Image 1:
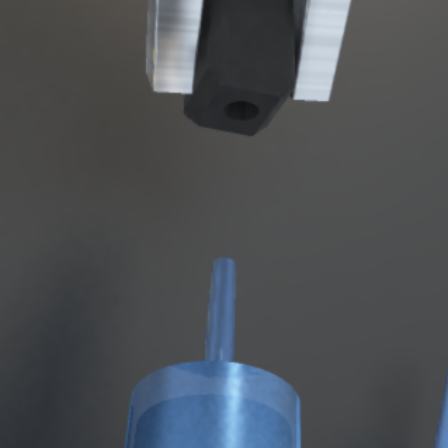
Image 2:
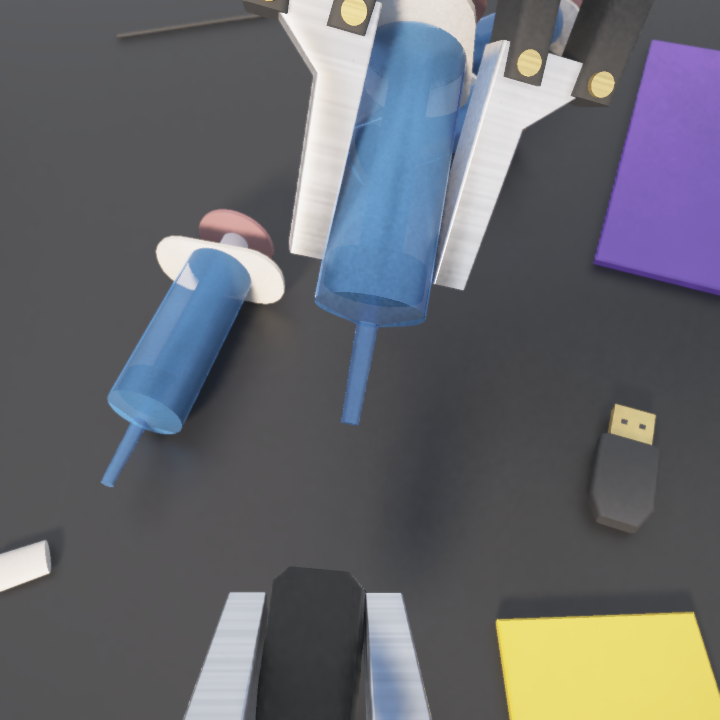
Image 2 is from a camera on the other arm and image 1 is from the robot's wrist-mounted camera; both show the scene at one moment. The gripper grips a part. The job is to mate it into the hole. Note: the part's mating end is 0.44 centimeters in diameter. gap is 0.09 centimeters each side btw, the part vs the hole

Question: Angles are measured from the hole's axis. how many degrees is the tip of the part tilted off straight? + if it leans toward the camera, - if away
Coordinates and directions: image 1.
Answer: -13°
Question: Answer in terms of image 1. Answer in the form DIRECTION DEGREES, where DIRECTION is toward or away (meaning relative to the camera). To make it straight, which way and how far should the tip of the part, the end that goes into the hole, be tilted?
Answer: toward 13
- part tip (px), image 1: [224, 264]
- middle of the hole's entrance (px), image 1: [241, 110]
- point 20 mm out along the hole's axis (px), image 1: [239, 216]
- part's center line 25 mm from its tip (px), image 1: [215, 414]
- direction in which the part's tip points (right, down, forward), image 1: [0.01, -0.73, 0.69]
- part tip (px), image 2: [349, 423]
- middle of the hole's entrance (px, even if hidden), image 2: [321, 572]
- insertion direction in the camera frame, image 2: [-0.10, 0.92, -0.39]
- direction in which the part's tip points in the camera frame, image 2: [-0.17, 0.97, -0.18]
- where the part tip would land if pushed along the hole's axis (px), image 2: [333, 573]
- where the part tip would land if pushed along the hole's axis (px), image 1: [228, 108]
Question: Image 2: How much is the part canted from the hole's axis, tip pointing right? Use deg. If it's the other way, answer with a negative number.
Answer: -4
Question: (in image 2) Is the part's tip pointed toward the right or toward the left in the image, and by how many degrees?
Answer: Toward the left, 4°
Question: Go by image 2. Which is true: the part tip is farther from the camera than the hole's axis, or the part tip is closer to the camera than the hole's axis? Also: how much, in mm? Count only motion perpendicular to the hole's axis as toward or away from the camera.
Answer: closer, 0.3 mm
